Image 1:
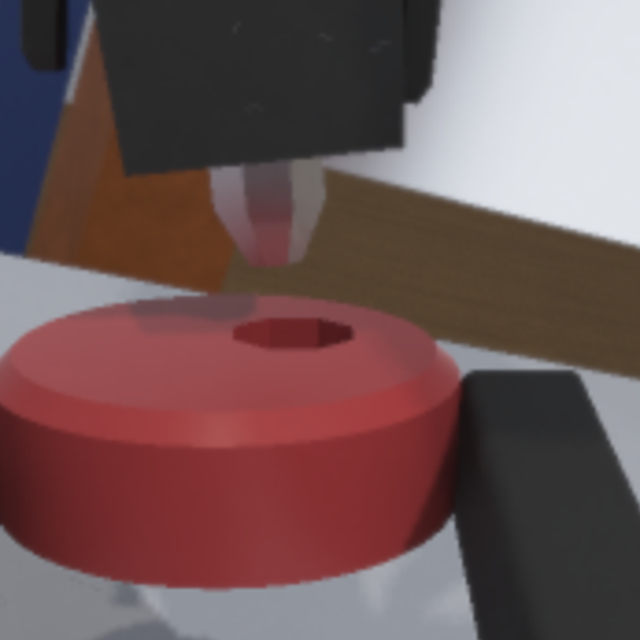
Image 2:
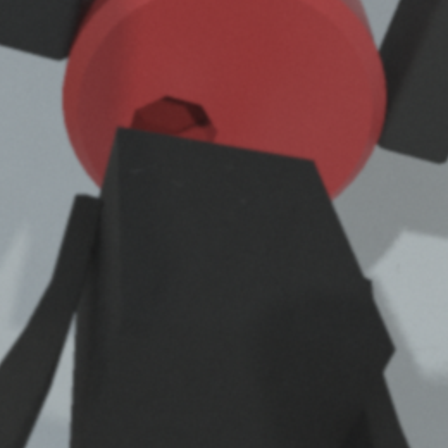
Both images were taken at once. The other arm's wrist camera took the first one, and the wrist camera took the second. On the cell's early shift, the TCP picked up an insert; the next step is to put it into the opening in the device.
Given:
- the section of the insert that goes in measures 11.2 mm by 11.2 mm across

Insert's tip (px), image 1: (275, 260)
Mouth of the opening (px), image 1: (293, 332)
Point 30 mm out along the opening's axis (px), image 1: (293, 37)
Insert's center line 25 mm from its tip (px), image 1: (249, 9)
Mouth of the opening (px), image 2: (172, 135)
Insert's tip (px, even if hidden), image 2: (184, 167)
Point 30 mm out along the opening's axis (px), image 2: (170, 266)
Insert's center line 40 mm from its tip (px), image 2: (217, 376)
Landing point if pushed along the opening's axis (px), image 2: (183, 137)
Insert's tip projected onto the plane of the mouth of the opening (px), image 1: (276, 333)
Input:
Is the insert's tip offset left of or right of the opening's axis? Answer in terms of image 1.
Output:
Left
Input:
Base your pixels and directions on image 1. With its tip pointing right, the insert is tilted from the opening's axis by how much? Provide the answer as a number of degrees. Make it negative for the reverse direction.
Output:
6
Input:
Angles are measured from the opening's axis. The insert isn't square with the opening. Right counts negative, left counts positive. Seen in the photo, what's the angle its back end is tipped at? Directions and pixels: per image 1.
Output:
6°
